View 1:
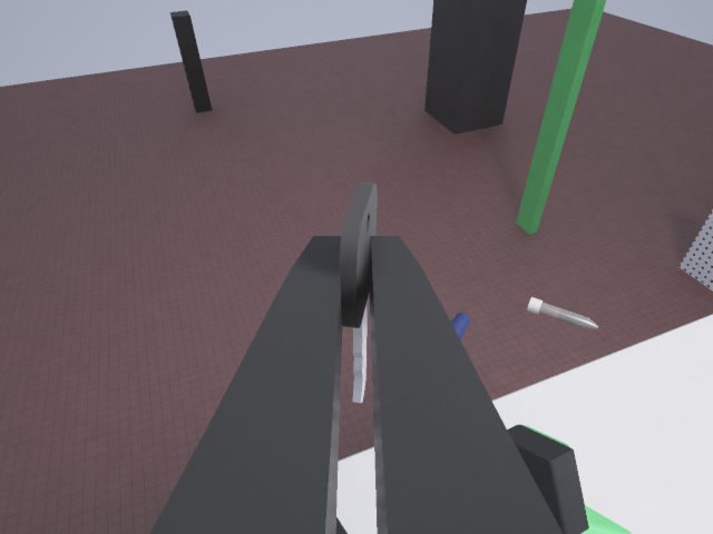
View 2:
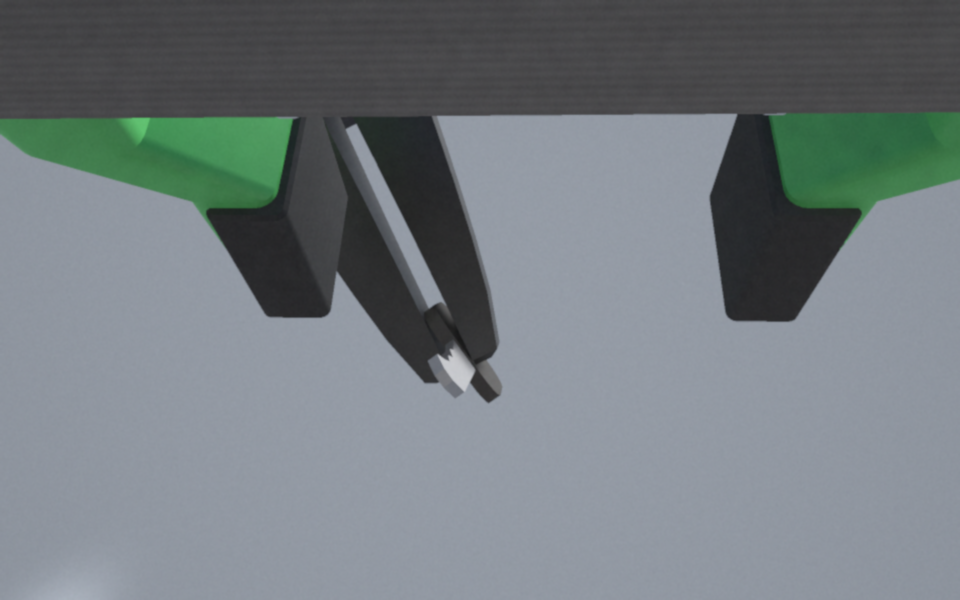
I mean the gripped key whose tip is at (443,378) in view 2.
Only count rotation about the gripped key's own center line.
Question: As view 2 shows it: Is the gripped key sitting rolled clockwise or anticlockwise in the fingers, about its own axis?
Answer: Anticlockwise
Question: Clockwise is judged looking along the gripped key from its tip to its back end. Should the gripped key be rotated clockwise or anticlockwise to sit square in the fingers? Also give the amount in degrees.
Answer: Clockwise, 10°
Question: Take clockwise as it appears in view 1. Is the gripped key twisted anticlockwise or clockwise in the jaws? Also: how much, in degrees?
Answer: Clockwise, 10°
